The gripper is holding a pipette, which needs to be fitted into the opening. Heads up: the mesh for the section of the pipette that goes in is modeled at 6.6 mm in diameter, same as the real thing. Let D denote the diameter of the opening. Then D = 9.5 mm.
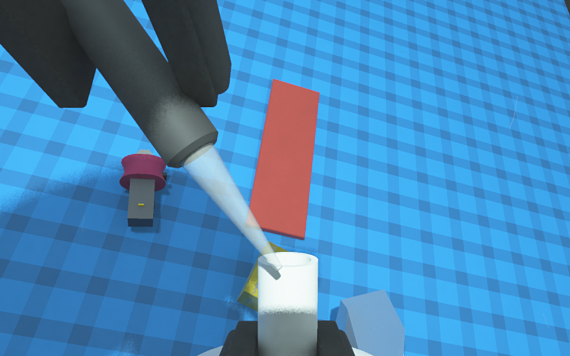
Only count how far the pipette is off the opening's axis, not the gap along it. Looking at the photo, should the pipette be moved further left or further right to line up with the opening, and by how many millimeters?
Further right, 1.6 mm
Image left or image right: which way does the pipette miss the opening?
Image left
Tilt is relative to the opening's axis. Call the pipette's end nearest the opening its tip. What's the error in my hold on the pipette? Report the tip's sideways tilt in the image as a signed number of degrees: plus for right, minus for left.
36°
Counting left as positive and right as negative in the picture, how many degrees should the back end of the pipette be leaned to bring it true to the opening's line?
-36°
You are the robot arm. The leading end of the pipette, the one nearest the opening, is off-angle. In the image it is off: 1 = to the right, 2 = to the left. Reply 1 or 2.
1
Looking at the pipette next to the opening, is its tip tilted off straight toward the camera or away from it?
Its tip is tilted off toward the camera.
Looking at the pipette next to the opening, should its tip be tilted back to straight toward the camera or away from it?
Its tip should be tilted back away from the camera.
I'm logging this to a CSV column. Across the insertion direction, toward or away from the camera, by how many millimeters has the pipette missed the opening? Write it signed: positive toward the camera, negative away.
13.1
